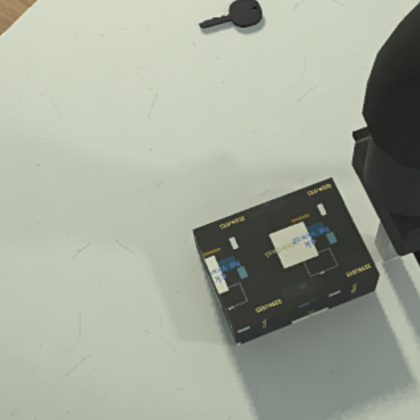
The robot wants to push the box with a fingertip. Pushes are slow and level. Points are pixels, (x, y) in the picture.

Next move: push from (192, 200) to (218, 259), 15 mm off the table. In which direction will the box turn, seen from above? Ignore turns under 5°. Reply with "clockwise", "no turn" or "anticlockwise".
anticlockwise
